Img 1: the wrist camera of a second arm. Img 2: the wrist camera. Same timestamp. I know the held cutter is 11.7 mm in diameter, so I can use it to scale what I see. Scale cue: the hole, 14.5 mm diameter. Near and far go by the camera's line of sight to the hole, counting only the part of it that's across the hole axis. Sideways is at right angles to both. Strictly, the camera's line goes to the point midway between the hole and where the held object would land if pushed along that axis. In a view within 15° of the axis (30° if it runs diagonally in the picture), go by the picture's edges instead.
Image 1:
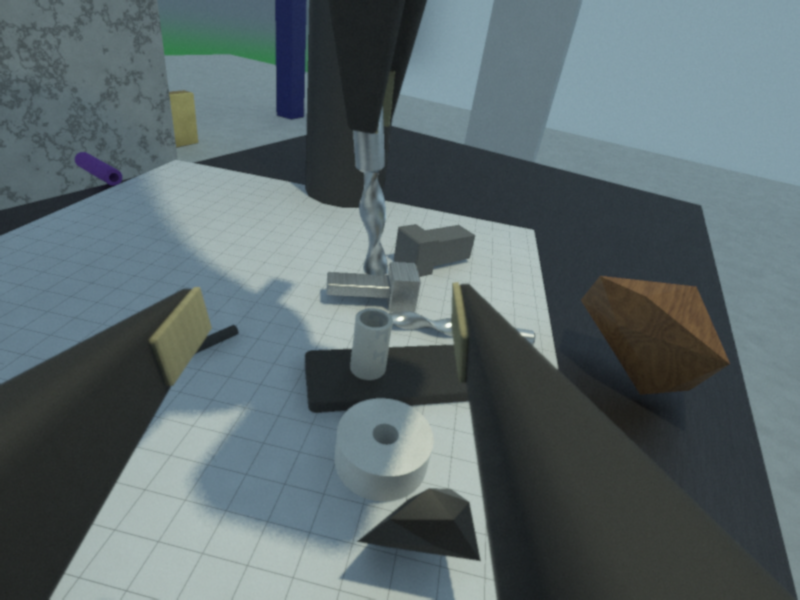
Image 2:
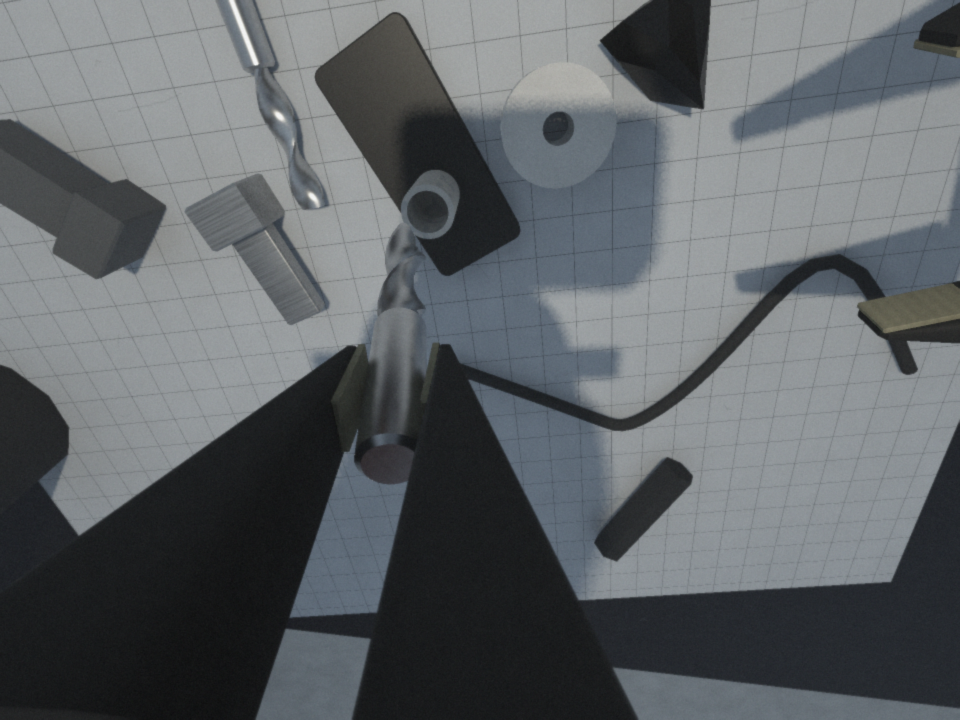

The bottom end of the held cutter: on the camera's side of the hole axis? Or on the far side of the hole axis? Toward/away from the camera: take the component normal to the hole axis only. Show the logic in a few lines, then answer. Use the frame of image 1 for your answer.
Image 1: leading end at (375, 272), hole at (374, 318)
Image 2: leading end at (406, 240), hole at (427, 212)
Let g be the gap along the axis, d the offset away from image 1's camera, and s the offset to the right in image 1
s ≈ -2.0 mm
In image 1 it looks 21.8 mm out along the axis: 0.82 g + 0.58 d = 21.8
In image 2 it looks -1.8 mm across the axis (right is positive): -0.7 d - 0.71 s = -1.8
Solving: g = 23.3 mm, d = 4.6 mm
Final answer: Far side

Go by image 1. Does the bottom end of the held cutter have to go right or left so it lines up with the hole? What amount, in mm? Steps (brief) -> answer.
Leading end at (375, 272), hole at (374, 318)
Gap along the axis ≈ 23.4 mm
Pushed straight in, it lands at (370, 312)
Its miss has a component of 4.1 px left
Scale that way ≈ 2.03 px/mm
Offset = 4.1 / 2.03 = 2.0 mm
Final answer: Right, 2.0 mm

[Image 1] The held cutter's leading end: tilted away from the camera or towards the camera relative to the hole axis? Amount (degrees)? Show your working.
Leading end at (375, 272)
50 mm back along its center line: (370, 169)
If it were straight, that would be at (388, 167)
The difference has a component of 2.8 px towards the camera
At about 0.74 px/mm, that's 2.8 / 0.74 = 3.8 mm
Its tail end leans asin(3.8 / 50) = 4° that way, so its leading end points away from the camera
Final answer: Away, 4°

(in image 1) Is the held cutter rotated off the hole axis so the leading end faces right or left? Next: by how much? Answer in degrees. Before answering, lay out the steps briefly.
Leading end at (375, 272)
50 mm back along its center line: (370, 169)
If it were straight, that would be at (388, 167)
The difference has a component of 17.6 px left
At about 2.46 px/mm, that's 17.6 / 2.46 = 7.2 mm
Its tail end leans asin(7.2 / 50) = 8° that way, so its leading end points right
Final answer: Right, 8°
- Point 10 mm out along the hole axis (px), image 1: (376, 301)
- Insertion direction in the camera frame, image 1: [-0.13, 0.83, 0.54]
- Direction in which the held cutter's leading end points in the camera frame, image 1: [0.01, 0.80, 0.60]
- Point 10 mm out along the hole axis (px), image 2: (424, 219)
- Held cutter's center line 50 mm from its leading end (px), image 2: (400, 326)
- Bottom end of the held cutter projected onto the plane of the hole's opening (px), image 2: (416, 221)
